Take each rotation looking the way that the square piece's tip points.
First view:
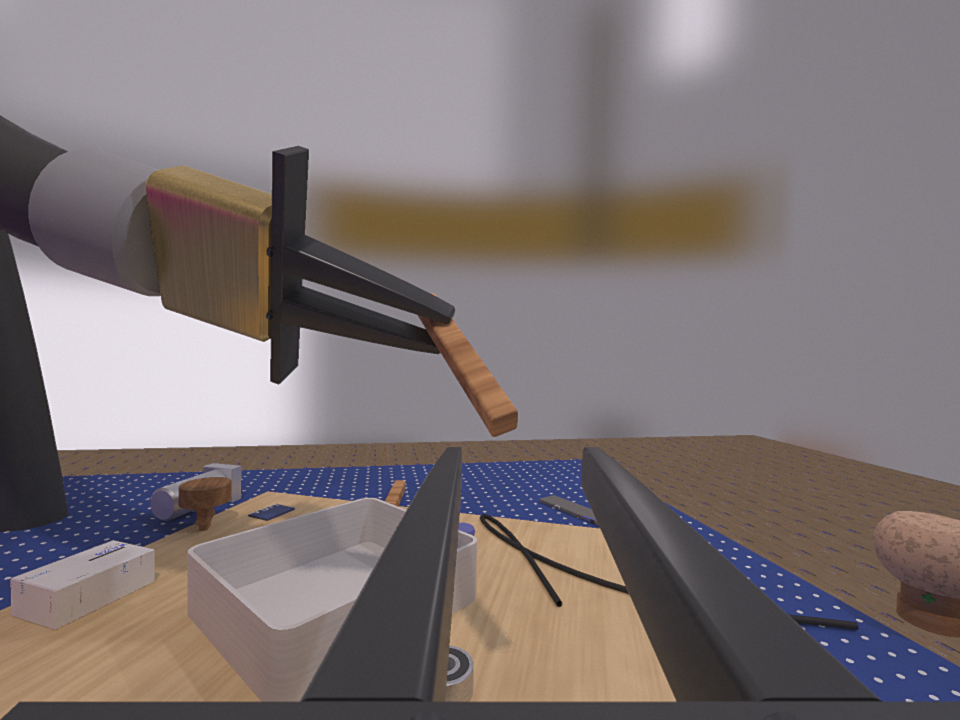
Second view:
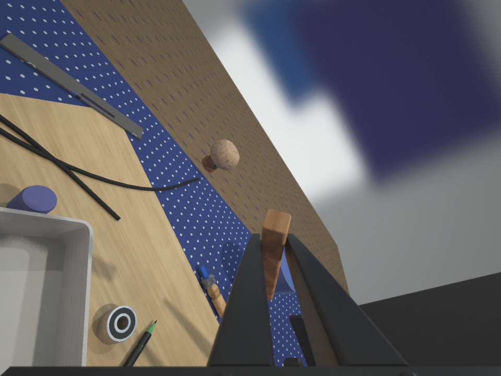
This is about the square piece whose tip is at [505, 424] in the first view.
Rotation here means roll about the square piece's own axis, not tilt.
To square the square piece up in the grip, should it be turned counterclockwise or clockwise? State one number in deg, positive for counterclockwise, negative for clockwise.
18
